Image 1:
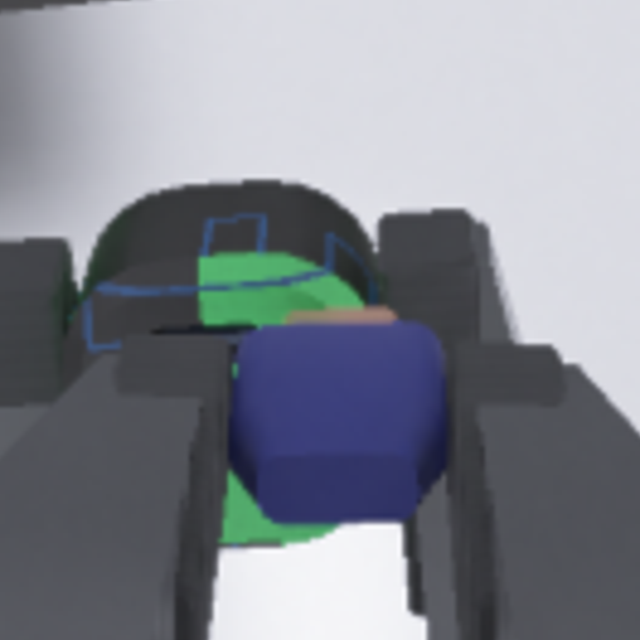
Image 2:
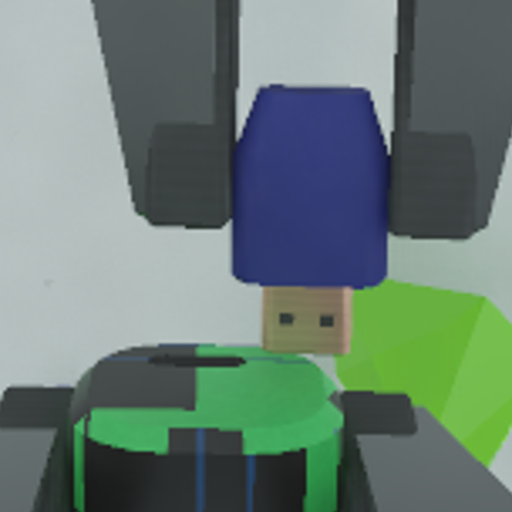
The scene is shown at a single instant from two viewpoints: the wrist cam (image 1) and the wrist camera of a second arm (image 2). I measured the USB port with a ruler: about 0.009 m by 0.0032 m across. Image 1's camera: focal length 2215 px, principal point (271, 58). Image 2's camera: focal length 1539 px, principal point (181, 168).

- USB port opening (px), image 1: (205, 345)
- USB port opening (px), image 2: (197, 360)
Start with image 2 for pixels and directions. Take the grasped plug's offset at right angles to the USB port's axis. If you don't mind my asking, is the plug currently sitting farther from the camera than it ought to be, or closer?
farther
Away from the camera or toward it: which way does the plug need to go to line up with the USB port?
toward
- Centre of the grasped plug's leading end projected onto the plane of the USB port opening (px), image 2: (305, 357)
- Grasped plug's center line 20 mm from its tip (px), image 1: (338, 456)
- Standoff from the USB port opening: 1 mm
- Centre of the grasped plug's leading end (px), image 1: (340, 323)
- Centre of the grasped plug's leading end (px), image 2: (305, 350)
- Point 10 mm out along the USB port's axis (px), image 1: (195, 409)
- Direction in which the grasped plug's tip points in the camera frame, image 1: [0.04, -0.30, 0.95]
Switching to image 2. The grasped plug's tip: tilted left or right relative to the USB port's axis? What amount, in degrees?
0°
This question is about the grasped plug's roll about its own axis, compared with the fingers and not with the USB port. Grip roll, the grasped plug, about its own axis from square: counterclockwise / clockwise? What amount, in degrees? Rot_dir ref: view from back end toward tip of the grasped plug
Counterclockwise, 3°
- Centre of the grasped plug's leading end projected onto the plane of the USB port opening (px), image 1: (340, 319)
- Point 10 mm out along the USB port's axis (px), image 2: (198, 255)
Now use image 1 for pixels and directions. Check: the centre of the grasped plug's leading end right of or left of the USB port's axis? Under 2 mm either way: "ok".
Right
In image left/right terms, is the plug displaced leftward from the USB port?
No
